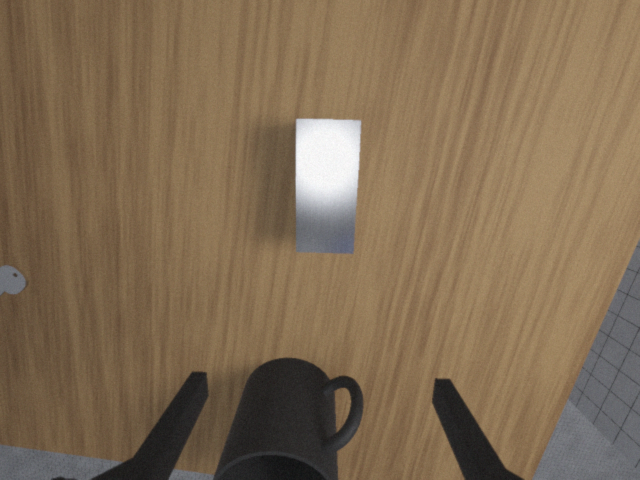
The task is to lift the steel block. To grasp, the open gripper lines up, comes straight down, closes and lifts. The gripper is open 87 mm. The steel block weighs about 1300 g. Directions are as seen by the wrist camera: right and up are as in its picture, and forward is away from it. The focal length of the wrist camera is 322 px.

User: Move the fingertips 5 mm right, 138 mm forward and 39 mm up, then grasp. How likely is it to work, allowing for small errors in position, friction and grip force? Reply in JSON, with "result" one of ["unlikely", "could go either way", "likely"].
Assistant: {"result": "unlikely"}

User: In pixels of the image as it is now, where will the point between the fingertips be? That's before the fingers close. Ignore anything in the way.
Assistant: (326, 262)

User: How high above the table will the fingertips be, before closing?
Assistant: 17 mm
